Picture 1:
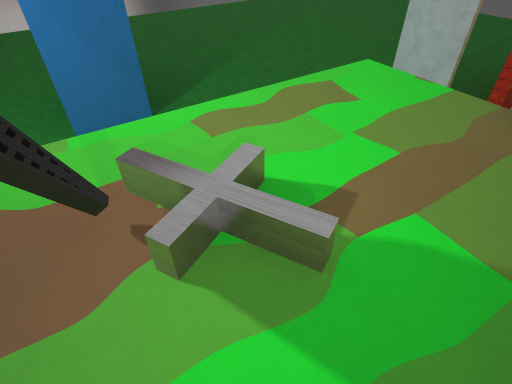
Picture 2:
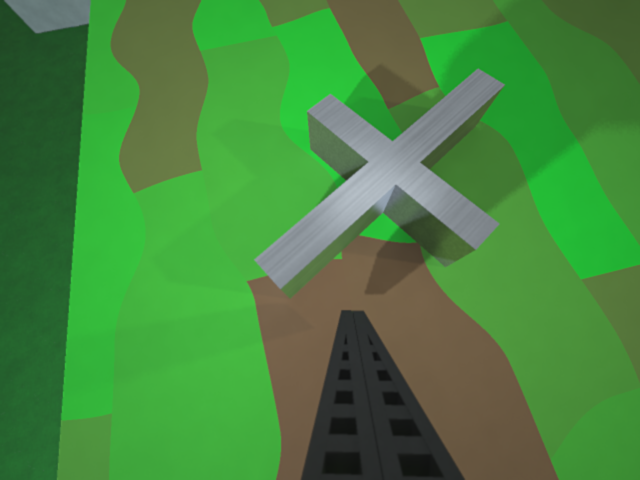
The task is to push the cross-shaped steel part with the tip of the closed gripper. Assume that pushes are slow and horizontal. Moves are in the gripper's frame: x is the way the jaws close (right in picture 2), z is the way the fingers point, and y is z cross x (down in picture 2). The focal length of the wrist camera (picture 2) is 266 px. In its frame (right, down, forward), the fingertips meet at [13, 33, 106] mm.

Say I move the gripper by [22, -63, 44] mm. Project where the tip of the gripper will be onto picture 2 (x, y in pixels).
[393, 161]

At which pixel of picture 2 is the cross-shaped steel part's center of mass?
[387, 179]

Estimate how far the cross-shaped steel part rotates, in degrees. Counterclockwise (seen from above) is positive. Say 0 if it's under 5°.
0

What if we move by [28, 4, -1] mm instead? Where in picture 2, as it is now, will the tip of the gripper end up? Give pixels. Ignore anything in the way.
[423, 334]
